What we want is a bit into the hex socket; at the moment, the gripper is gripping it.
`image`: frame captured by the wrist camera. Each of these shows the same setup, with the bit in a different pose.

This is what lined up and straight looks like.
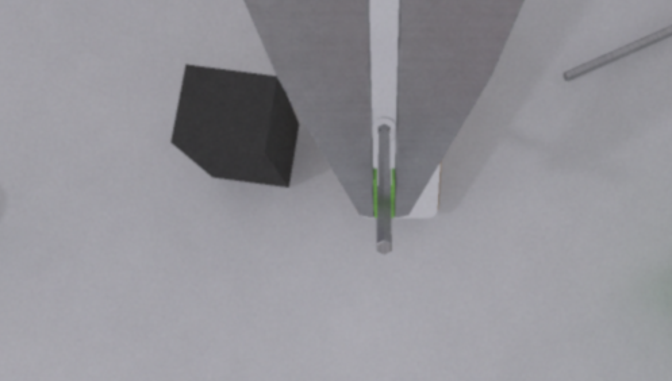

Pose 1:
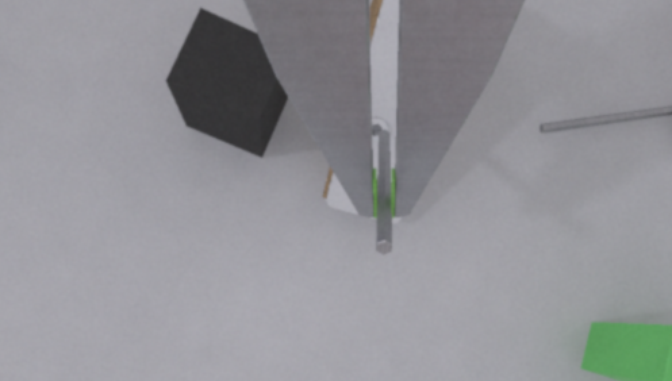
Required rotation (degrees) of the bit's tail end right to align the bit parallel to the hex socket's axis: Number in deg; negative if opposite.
0.0

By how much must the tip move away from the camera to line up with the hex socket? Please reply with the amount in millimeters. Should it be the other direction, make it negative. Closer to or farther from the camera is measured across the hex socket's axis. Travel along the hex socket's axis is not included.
2.2

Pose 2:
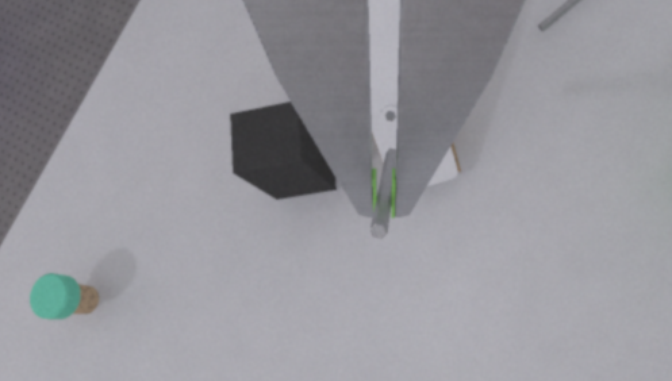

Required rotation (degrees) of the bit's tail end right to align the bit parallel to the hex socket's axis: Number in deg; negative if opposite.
2.2

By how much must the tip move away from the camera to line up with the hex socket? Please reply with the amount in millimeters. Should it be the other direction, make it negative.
1.6

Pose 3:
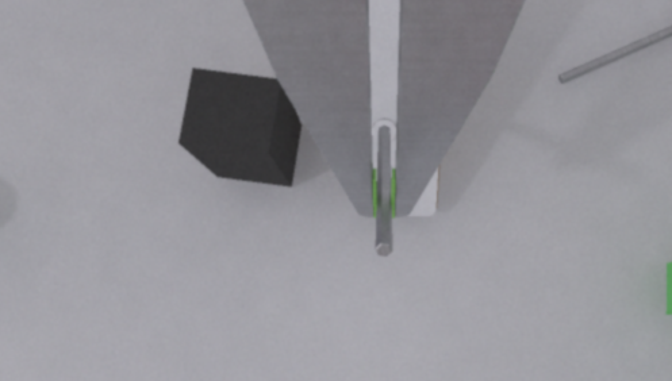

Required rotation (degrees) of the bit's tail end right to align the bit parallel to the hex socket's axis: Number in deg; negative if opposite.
0.0

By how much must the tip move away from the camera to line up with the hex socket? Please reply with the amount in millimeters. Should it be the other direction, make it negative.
4.4

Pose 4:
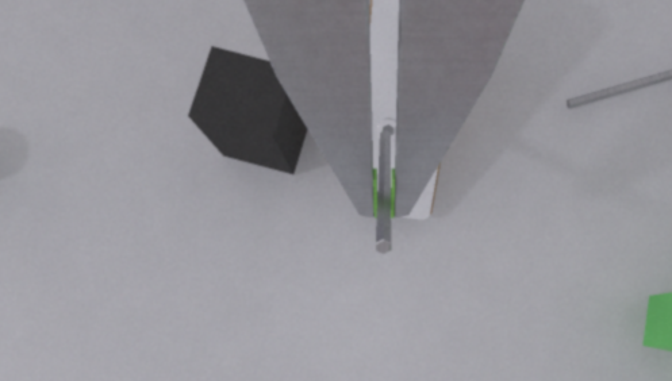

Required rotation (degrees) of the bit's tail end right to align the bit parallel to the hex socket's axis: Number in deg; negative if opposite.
-4.2

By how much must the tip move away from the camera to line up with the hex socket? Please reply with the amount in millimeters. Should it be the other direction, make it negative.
4.4

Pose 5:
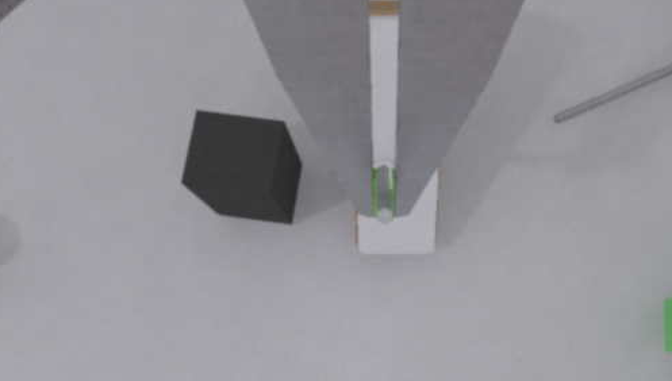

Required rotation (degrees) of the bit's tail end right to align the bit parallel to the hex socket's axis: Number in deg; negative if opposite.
-0.4

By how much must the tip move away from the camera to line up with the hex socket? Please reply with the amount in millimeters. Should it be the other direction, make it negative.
2.9

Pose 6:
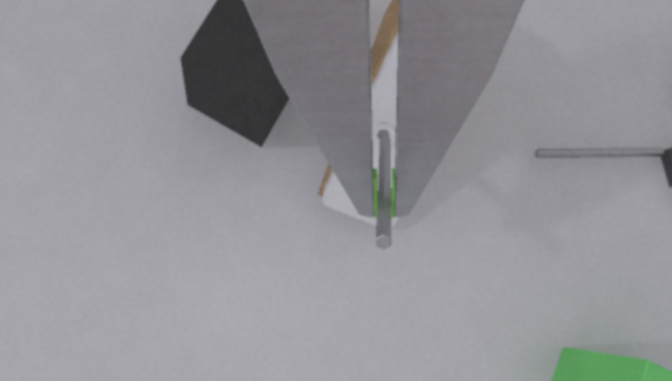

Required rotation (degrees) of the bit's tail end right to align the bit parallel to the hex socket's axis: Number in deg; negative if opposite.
0.4

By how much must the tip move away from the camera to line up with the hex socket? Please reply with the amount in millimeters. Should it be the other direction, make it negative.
1.2

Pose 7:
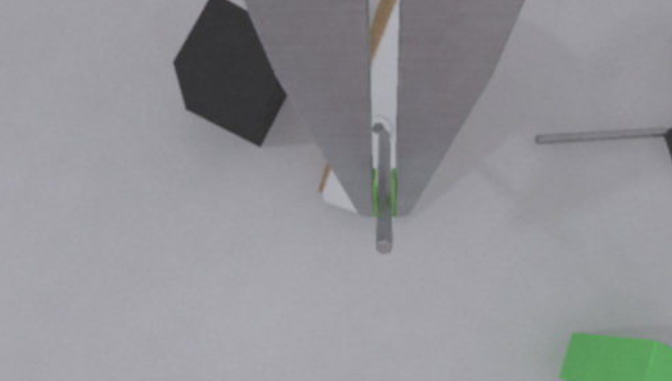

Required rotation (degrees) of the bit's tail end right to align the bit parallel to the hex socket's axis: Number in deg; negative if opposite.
0.0

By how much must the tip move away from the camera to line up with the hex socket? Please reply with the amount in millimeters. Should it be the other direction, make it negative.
2.2
